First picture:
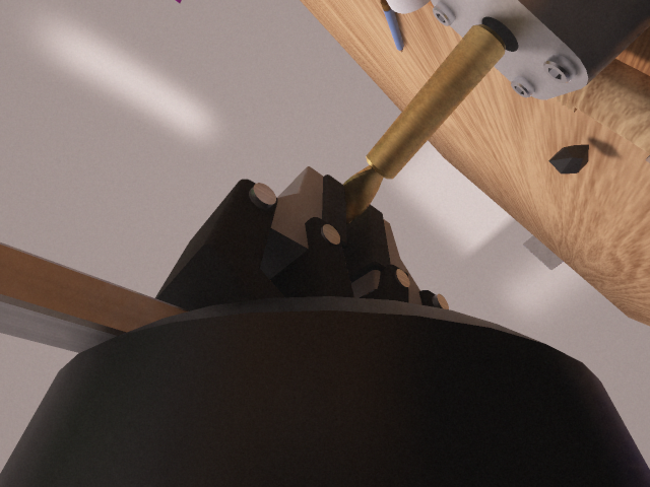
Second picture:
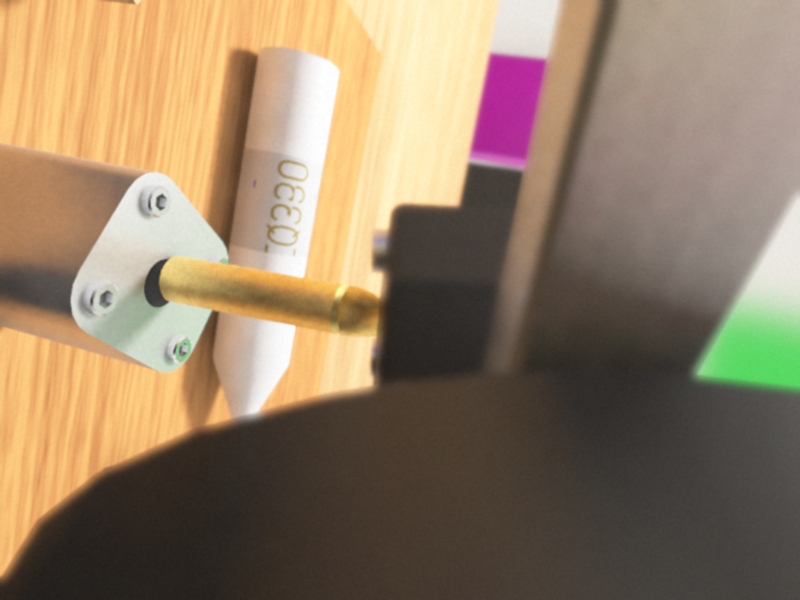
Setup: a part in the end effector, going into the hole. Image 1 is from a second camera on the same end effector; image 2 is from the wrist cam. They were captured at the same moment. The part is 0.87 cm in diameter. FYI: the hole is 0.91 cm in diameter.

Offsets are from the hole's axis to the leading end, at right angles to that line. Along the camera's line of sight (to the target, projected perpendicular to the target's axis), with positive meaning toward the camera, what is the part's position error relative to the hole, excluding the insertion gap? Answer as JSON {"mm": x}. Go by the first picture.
{"mm": -2}
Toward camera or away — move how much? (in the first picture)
2 mm toward the camera.
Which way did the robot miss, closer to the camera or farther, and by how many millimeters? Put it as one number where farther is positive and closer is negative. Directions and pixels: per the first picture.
+2 mm
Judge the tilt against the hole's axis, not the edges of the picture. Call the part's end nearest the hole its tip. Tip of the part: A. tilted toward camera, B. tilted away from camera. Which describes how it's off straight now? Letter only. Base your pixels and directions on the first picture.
A
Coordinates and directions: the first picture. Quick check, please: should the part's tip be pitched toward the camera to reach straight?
No
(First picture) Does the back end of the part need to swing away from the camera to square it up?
No
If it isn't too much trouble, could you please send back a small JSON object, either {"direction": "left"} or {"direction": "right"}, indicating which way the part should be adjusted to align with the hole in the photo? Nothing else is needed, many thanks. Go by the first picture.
{"direction": "right"}
